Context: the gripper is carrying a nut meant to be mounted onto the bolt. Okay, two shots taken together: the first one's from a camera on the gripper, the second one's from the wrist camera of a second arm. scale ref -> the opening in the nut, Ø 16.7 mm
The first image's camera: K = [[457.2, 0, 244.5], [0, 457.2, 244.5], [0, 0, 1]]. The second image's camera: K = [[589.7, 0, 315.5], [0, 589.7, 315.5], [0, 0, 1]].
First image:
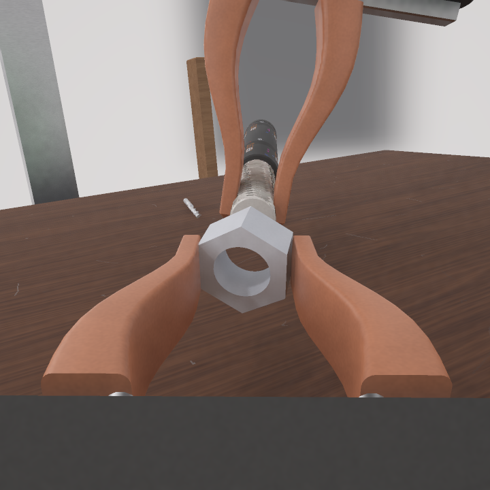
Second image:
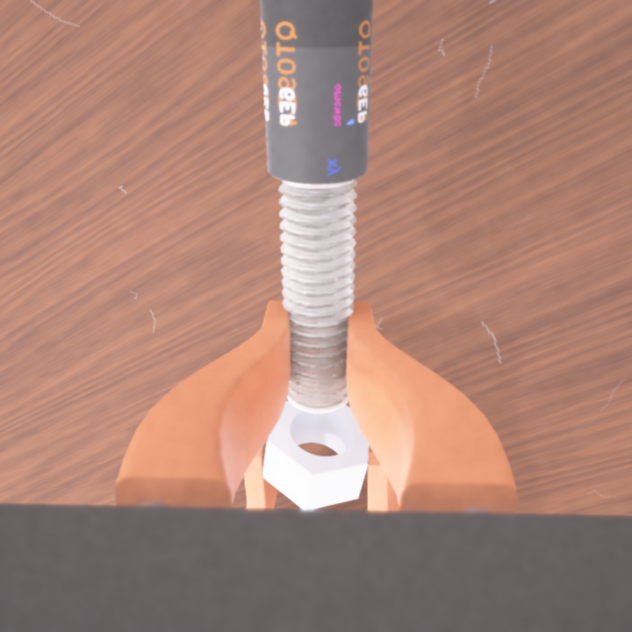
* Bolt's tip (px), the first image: (252, 219)
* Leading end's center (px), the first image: (251, 248)
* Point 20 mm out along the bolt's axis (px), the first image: (250, 242)
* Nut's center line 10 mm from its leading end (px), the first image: (244, 265)
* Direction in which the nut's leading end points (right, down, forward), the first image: [0.21, -0.49, 0.84]
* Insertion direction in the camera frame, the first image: [0.05, -0.40, 0.91]
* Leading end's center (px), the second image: (321, 431)
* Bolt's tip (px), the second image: (318, 394)
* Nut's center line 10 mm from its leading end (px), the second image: (316, 457)
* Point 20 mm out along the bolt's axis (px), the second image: (319, 458)
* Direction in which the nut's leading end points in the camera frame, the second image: [0.14, -0.80, -0.58]
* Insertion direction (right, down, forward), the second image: [-0.01, -0.88, -0.47]
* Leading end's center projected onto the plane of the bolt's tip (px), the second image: (321, 384)
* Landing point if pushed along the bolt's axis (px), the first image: (252, 231)

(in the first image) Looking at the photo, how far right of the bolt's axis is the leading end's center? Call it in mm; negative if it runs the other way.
0.4

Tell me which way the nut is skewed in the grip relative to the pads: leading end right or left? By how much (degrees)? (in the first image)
Right, 12°

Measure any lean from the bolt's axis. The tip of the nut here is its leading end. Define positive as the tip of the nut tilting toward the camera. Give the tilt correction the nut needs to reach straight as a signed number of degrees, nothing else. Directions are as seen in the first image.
-7

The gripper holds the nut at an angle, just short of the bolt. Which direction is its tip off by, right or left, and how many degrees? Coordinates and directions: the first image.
Right, 9 degrees

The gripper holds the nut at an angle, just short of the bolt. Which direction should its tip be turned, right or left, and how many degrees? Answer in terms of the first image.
Left, 9 degrees

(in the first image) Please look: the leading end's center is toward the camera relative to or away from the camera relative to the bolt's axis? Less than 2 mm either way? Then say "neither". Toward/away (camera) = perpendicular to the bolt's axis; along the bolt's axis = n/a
Away

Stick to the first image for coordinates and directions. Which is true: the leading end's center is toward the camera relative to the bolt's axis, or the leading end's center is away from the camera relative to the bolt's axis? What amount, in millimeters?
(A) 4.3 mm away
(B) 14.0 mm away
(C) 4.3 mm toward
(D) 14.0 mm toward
A
